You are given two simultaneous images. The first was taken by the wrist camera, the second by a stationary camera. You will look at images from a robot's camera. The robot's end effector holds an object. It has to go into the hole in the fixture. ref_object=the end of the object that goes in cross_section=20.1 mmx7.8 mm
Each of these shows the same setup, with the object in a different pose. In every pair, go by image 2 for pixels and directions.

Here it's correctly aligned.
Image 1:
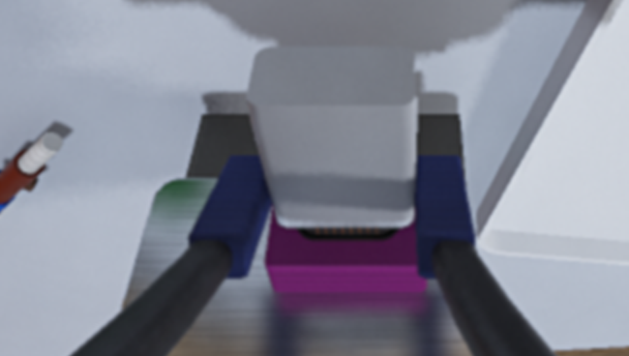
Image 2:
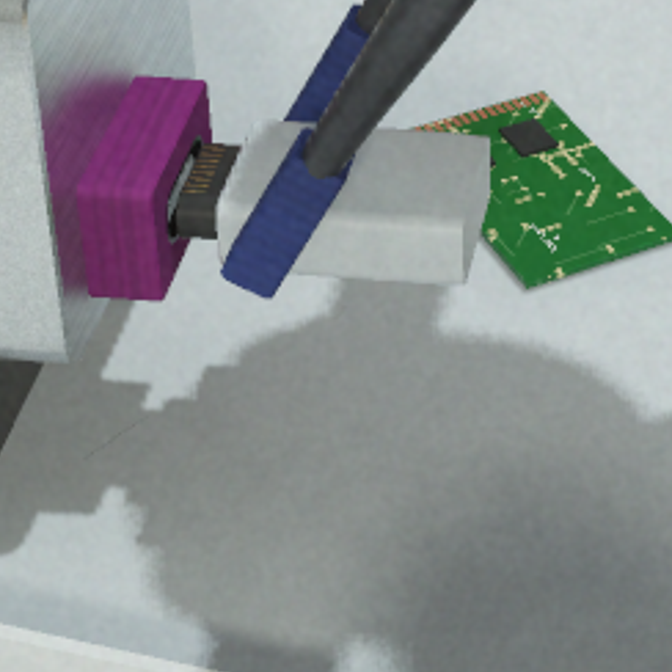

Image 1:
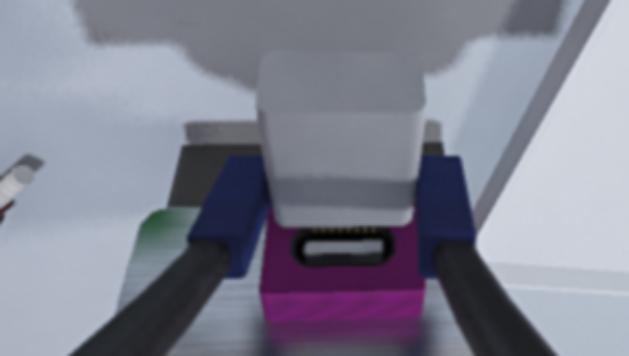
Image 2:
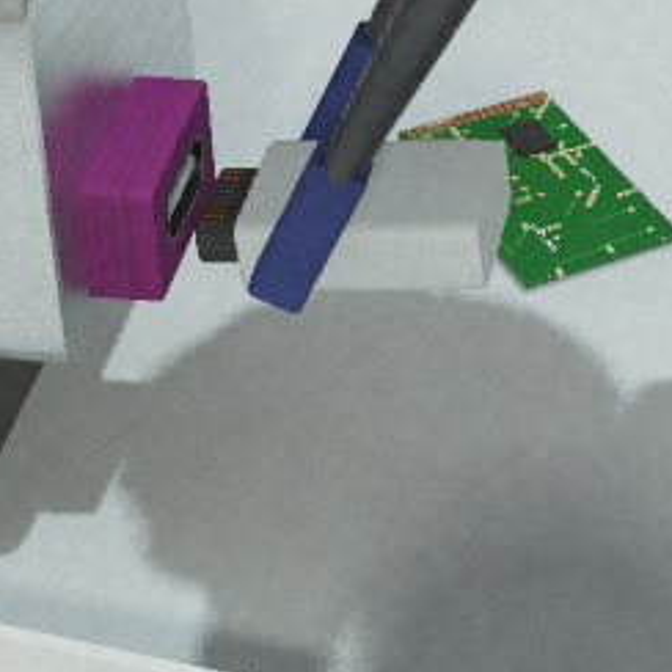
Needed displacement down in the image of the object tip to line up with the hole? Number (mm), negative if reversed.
-3.8

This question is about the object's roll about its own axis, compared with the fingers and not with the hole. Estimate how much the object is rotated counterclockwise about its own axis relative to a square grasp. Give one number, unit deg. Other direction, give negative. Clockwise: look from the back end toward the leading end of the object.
+2

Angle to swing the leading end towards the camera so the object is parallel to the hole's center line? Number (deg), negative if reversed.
+3
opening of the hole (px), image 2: (185, 188)
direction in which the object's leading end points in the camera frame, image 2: [-1.00, 0.01, 0.08]

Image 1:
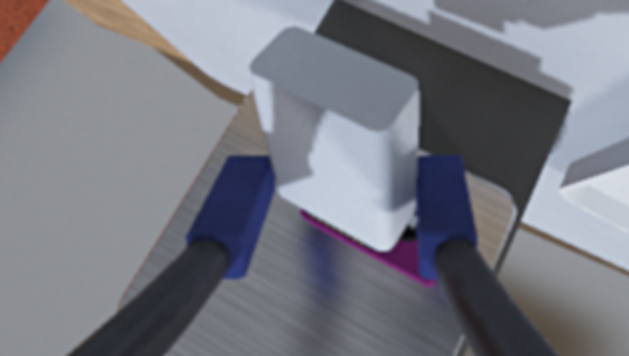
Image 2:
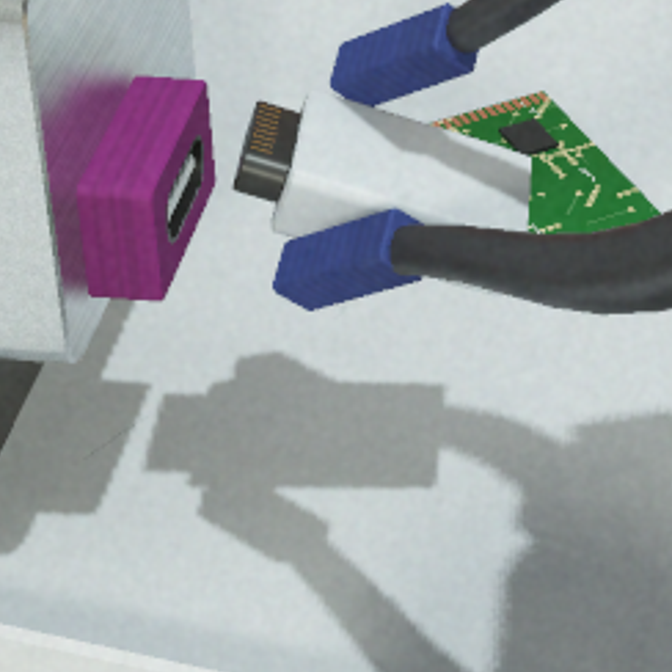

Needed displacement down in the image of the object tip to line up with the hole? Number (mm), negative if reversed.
+7.7

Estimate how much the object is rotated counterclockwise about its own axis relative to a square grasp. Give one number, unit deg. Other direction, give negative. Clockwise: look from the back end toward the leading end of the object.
-30

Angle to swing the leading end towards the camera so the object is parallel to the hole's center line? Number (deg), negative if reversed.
-16
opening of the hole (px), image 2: (185, 188)
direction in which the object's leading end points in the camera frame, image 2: [-0.92, -0.30, -0.23]

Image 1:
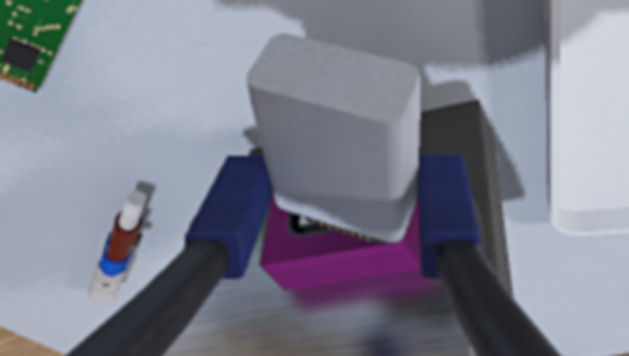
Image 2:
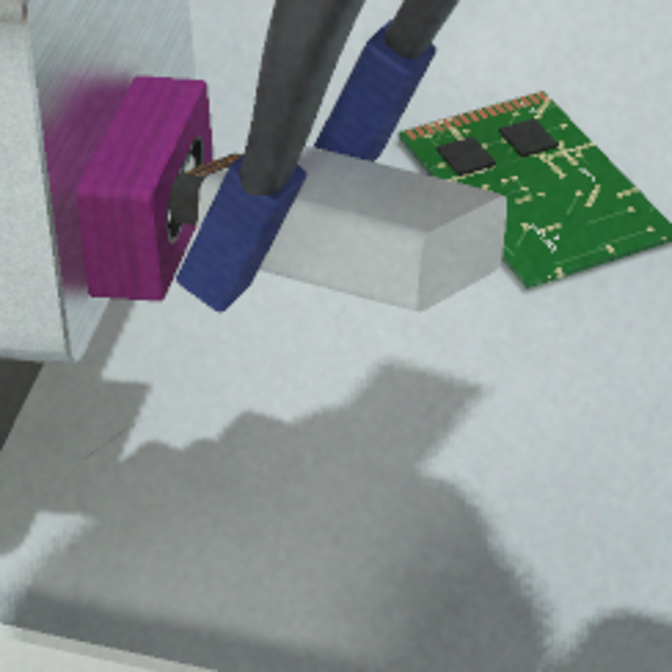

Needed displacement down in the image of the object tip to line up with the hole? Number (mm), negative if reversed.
+0.6

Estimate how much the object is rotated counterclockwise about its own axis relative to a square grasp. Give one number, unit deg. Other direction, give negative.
-18

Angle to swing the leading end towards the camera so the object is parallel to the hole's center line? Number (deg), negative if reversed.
+17
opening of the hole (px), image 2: (185, 188)
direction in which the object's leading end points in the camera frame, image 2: [-0.92, -0.20, 0.33]

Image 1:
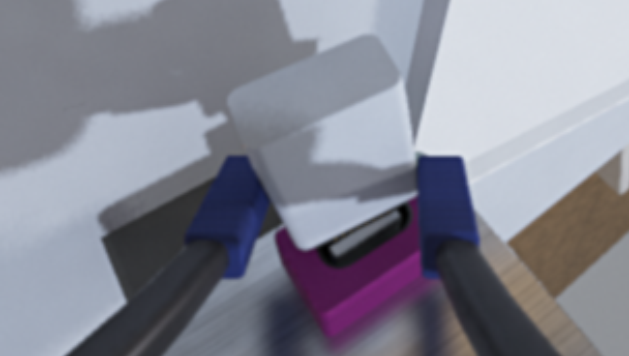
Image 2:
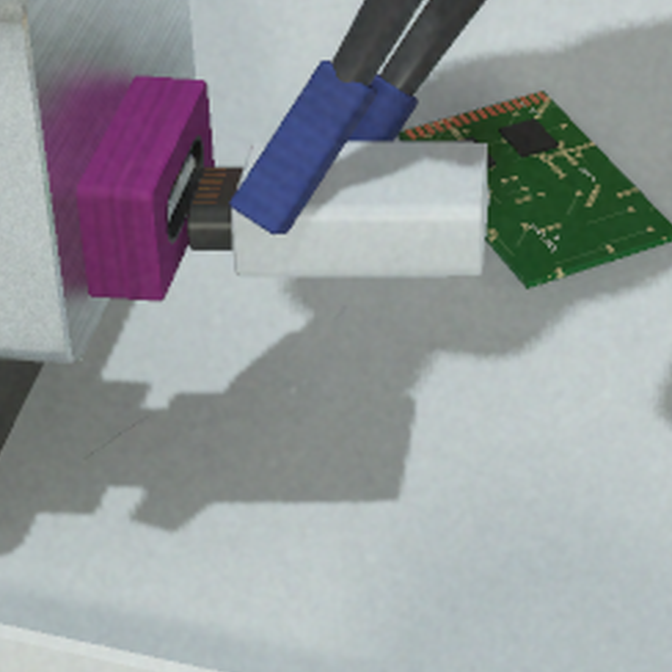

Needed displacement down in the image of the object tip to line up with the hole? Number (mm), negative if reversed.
-3.0

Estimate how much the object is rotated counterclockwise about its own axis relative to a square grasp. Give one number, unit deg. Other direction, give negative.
+26

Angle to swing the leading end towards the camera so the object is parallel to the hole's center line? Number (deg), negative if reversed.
-5
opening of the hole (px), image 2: (185, 188)
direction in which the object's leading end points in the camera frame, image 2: [-1.00, 0.00, -0.07]

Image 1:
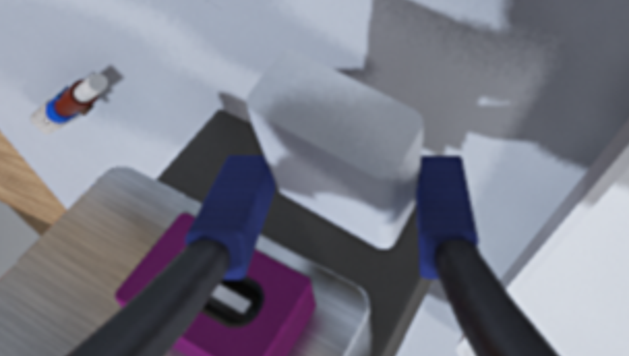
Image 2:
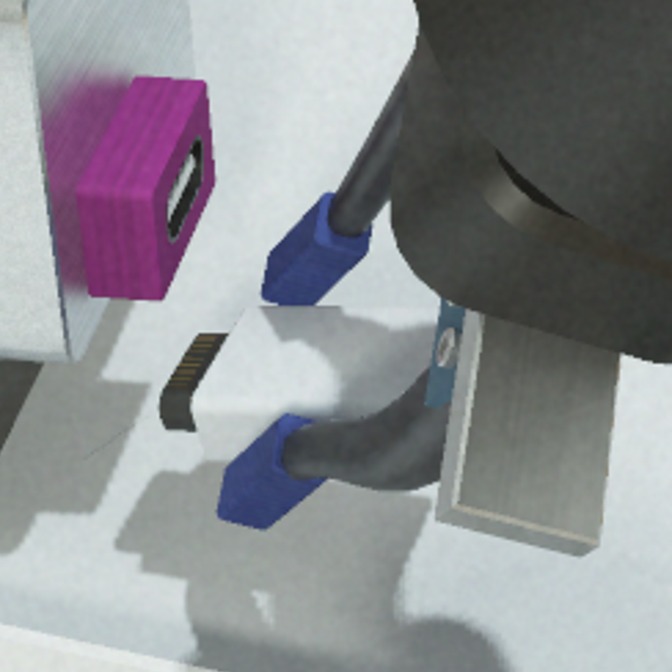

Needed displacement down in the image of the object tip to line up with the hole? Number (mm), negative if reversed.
-30.5

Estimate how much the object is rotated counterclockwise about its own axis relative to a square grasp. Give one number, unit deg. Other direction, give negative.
-29

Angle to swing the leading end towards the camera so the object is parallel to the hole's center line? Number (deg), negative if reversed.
+11
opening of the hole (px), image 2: (185, 188)
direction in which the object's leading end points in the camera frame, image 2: [-0.98, 0.02, 0.21]
